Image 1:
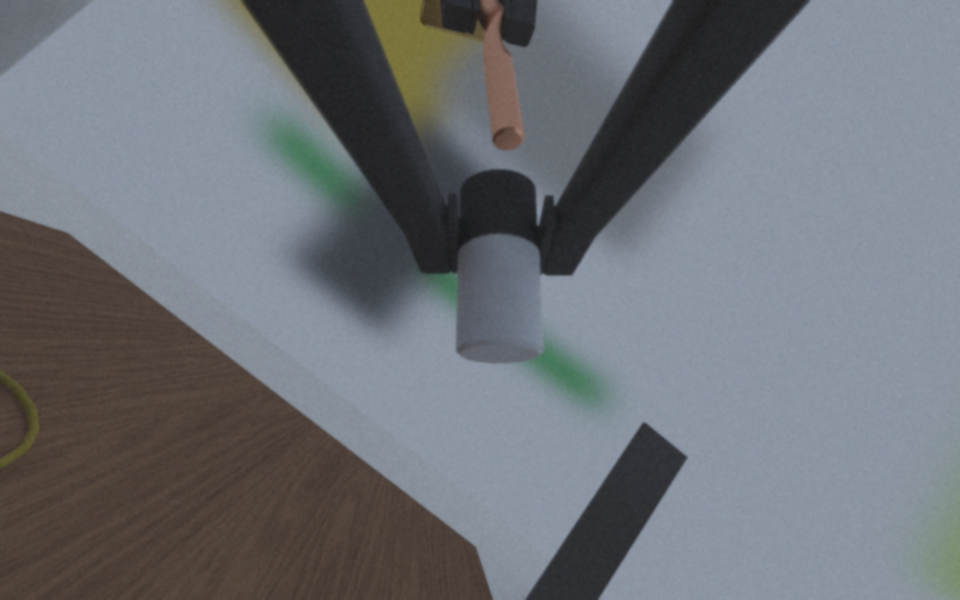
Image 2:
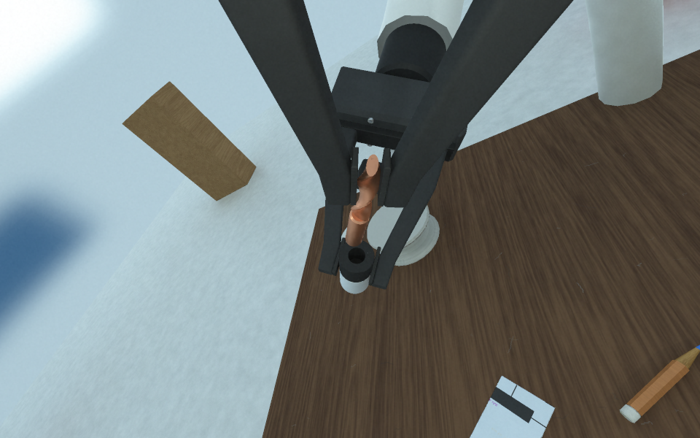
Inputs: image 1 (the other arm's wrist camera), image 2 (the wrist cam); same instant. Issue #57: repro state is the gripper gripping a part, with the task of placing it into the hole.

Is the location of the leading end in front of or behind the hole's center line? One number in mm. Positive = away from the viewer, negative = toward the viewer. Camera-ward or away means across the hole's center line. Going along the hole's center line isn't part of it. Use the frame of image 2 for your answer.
+3.6

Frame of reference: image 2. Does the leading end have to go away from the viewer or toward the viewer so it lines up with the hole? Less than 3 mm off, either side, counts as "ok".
Toward

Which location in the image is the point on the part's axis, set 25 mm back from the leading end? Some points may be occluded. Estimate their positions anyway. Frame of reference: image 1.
(500, 82)

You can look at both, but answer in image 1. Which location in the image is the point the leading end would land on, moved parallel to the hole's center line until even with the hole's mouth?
(509, 186)

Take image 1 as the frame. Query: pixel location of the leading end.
(508, 141)

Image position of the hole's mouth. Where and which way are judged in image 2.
(356, 255)

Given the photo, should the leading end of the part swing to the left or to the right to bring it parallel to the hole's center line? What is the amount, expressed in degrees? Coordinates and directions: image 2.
4 deg right

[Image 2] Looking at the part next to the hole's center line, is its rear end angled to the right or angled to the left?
Right

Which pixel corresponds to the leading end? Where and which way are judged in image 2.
(353, 239)

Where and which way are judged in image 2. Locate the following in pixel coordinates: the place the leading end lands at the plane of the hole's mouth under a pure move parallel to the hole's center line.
(353, 249)

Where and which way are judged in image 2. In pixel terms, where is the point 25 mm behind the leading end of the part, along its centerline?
(358, 221)

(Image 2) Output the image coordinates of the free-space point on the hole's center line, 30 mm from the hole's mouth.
(358, 234)

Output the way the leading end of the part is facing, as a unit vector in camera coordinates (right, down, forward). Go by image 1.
[0.08, 0.92, -0.39]

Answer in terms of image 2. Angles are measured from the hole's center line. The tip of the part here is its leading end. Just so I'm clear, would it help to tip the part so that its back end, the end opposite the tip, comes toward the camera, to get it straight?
No

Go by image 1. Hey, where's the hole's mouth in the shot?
(497, 192)

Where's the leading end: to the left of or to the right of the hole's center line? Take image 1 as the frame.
Right

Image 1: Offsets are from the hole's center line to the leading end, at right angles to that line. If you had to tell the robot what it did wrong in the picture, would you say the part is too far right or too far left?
I'd say it's too far right.

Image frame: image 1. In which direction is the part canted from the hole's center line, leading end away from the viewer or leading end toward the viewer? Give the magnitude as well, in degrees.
2 deg toward

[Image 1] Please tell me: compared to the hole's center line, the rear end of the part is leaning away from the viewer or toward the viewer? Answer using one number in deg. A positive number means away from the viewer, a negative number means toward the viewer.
+2
